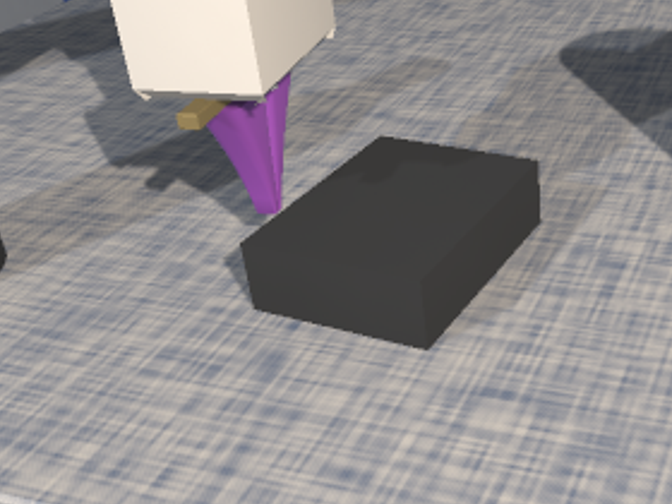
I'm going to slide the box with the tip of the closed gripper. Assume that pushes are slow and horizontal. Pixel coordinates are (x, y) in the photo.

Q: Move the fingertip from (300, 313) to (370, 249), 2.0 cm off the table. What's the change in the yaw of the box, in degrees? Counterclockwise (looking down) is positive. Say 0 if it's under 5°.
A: 0
